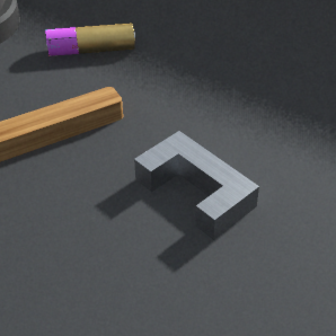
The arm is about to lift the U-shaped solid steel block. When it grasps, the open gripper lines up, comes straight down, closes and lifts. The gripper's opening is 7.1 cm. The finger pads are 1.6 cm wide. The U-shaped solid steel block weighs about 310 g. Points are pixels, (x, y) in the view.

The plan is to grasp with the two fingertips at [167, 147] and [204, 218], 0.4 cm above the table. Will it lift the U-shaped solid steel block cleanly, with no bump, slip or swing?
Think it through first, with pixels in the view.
Way in: a finger hits the U-shaped solid steel block at [197, 207].
Answer: No
